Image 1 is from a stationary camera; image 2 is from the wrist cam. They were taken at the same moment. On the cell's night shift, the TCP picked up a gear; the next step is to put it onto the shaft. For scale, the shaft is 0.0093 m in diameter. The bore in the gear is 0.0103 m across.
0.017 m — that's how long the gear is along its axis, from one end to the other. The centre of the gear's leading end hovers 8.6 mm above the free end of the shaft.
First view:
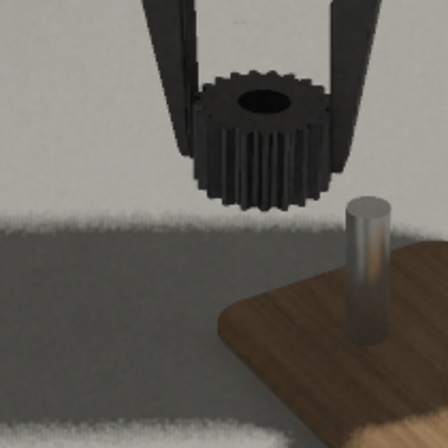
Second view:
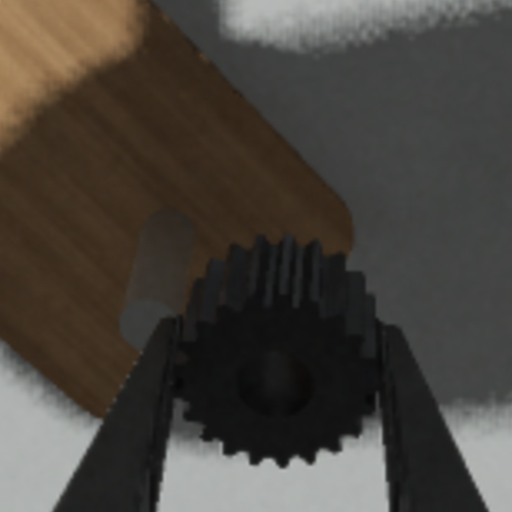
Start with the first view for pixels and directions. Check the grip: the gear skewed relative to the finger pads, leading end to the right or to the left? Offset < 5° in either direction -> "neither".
neither
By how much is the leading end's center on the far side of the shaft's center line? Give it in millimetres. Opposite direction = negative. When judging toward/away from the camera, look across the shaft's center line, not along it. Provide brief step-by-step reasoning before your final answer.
The first view: leading end at (262, 176), shaft at (368, 207)
The second view: leading end at (281, 319), shaft at (149, 326)
Let g be the gap along the axis, d the offset away from the first view's camera, and s the offset to the right in the first view
s ≈ -21.4 mm
In the first view it looks 5.6 mm out along the axis: 0.86 g + 0.51 d + 0.02 s = 5.6
In the second view it looks -4.9 mm out along the axis: 0.53 g + 0.77 d + 0.34 s = -4.9
Solving: g = 8.8 mm, d = -2.9 mm
=> -2.9
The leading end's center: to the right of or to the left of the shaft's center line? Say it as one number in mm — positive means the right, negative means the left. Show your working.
Leading end at (262, 176), shaft at (368, 207)
Gap along the axis ≈ 8.6 mm
Pushed straight on, it lands at (263, 214)
Its miss has a component of 105.2 px to the left
Scale that way ≈ 4.92 px/mm
Offset = 105.2 / 4.92 = 21.4 mm
=> -21.4
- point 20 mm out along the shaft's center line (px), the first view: (370, 120)
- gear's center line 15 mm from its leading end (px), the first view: (264, 110)
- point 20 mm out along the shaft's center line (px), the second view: (133, 401)
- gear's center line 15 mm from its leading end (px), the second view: (276, 377)
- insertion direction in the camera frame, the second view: [0.05, -0.52, 0.85]
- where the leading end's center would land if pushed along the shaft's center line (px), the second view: (282, 289)
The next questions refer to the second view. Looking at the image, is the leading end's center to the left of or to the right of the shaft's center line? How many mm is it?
right, 19.4 mm
